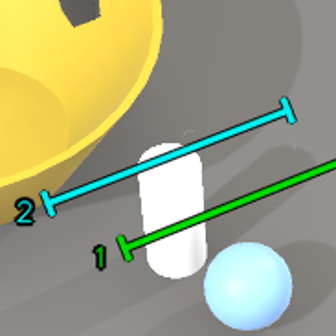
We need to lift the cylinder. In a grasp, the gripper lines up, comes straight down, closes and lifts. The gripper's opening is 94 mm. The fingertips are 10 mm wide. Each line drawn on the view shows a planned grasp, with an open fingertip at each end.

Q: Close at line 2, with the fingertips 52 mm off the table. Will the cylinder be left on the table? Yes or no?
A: Yes
